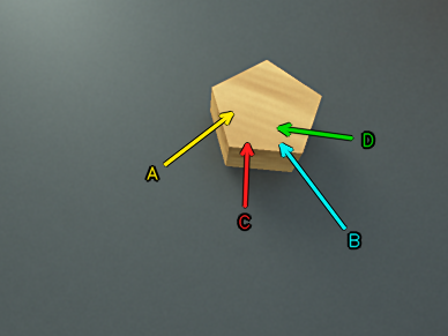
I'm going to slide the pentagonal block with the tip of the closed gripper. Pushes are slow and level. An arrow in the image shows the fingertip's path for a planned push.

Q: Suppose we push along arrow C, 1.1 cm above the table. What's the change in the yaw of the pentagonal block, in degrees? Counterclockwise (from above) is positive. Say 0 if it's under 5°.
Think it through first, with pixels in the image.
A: The push goes from (245, 206) to (247, 144).
In the image, it goes mostly up.
The center of mass is at (262, 118).
The push's line passes left of the center of mass.
Pushing up, left of the center of mass, turns it clockwise.
Answer: -16
